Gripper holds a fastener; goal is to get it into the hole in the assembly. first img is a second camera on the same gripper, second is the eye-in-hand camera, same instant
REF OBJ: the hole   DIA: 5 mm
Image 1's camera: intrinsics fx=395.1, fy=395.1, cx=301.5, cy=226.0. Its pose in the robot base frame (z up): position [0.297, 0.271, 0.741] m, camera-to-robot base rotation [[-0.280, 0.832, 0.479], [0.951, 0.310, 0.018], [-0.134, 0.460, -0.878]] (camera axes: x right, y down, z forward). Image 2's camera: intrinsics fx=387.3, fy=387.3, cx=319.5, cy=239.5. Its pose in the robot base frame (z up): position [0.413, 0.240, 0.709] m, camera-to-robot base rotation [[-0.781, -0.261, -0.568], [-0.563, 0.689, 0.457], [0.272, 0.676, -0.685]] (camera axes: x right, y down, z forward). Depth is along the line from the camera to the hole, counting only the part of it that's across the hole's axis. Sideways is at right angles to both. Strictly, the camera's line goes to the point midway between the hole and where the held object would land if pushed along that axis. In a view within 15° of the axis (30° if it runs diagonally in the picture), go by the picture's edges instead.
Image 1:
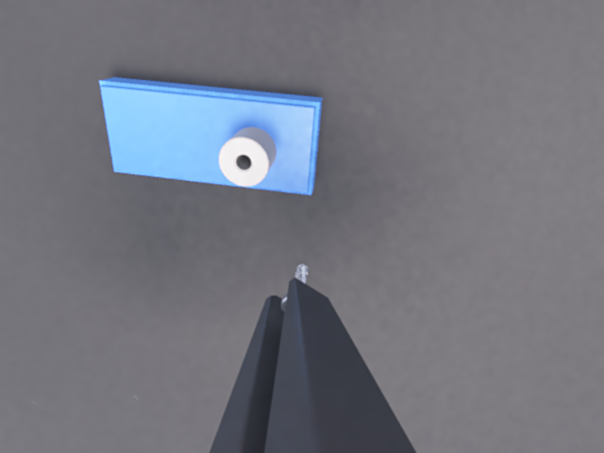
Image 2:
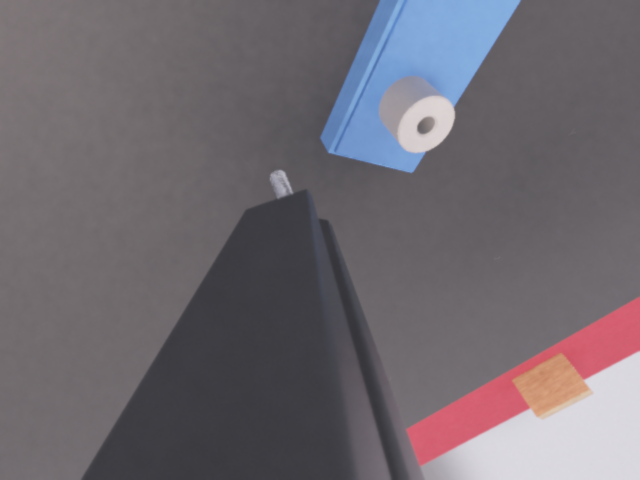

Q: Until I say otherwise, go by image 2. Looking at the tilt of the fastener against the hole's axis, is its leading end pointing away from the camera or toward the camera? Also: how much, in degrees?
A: 0°
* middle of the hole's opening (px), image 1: (243, 162)
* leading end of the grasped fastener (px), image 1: (302, 269)
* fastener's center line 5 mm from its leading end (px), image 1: (300, 277)
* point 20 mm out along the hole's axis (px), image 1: (222, 187)
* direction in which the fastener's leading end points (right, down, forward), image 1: [0.13, -0.46, 0.88]
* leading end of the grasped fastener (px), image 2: (277, 176)
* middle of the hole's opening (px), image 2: (426, 126)
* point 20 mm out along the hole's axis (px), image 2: (469, 169)
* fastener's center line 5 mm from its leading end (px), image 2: (282, 188)
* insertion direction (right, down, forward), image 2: [-0.27, -0.68, 0.68]
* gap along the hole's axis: 3 mm
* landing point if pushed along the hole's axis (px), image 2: (275, 170)
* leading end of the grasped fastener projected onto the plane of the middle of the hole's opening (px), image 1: (303, 264)
